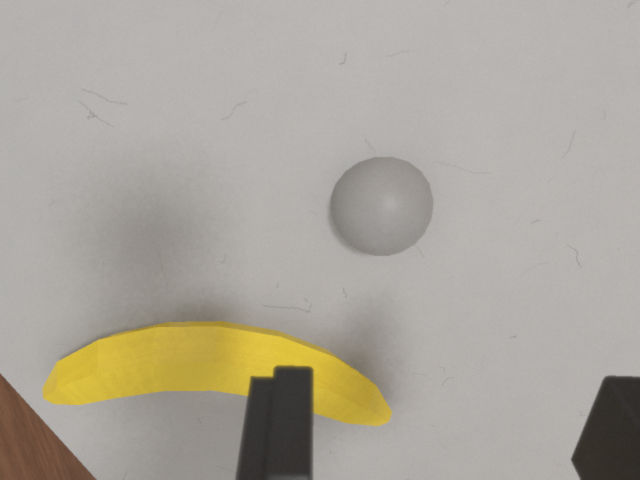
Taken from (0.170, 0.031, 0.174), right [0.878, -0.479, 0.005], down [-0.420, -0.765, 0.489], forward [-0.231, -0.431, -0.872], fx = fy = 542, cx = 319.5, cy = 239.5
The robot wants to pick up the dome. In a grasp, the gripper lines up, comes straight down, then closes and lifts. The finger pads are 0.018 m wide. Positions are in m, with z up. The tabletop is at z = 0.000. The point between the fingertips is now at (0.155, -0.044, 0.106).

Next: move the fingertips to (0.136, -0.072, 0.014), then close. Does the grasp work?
No.
